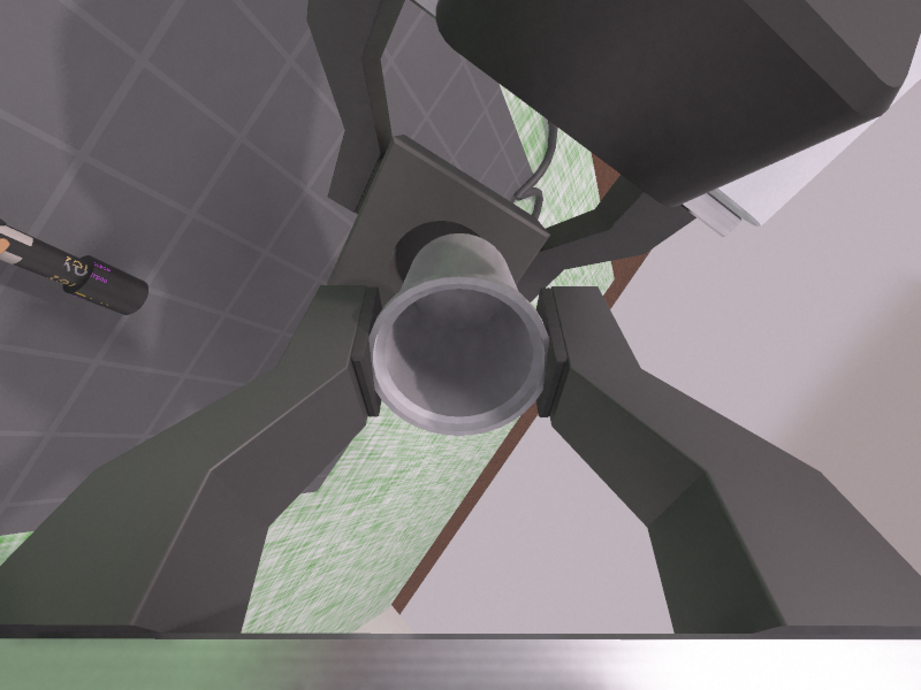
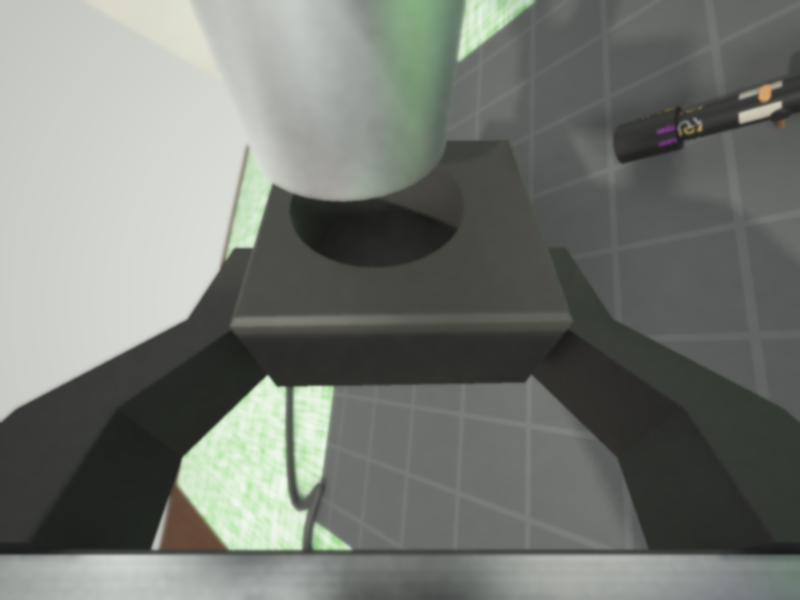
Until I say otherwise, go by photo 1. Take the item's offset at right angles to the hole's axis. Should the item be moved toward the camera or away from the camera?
away from the camera
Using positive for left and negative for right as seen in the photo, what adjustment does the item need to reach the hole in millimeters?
+4 mm
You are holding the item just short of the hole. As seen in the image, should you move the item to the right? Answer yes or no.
No
